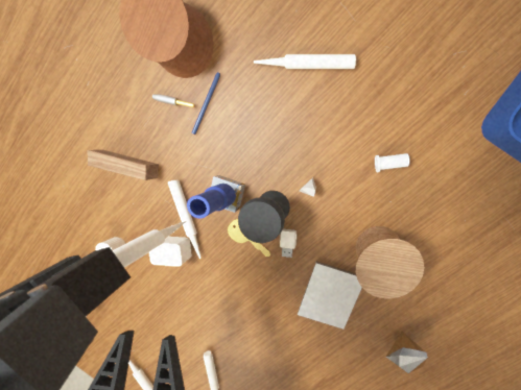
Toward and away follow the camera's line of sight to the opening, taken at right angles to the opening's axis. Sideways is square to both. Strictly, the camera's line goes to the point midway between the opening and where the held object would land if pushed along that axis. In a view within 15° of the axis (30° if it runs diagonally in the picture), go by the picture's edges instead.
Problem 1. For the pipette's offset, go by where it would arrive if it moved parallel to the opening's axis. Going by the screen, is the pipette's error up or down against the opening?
The error is down on the screen.
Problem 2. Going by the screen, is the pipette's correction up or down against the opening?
The correction is up on the screen.
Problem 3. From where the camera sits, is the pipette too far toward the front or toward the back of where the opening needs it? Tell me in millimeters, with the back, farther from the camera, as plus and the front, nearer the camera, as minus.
+3.2 mm
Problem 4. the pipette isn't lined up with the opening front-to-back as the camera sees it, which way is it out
back, away from the camera
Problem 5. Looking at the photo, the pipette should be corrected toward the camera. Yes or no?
Yes
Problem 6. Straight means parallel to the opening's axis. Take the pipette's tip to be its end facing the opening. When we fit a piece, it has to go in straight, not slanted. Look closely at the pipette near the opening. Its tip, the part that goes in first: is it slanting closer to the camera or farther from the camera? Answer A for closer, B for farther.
A
